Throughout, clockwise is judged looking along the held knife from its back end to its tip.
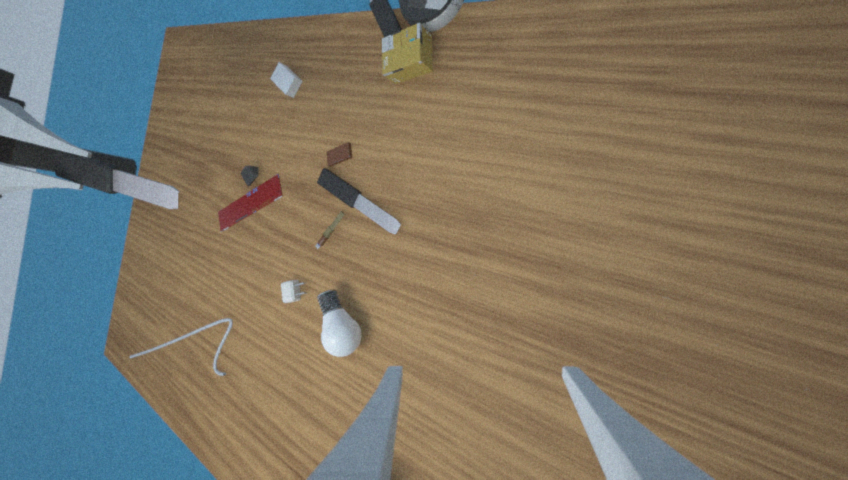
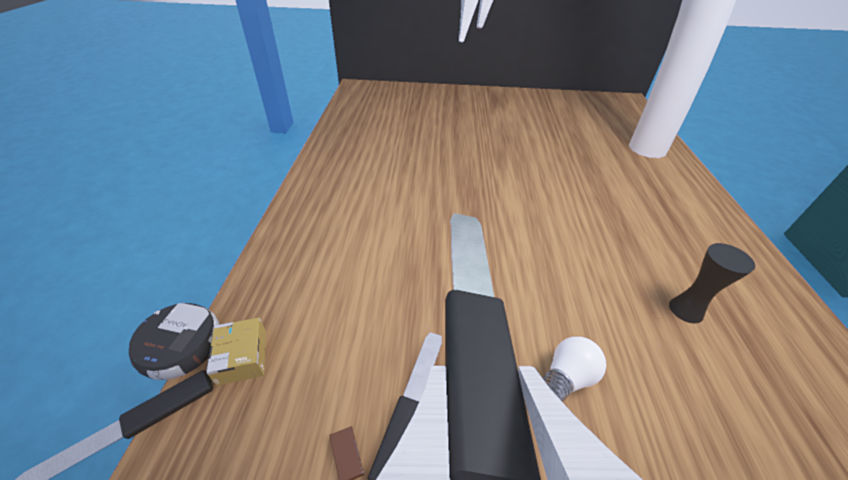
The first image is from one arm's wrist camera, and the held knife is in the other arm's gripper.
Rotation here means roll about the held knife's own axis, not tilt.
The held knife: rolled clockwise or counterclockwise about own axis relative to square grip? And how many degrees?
Clockwise, 14°
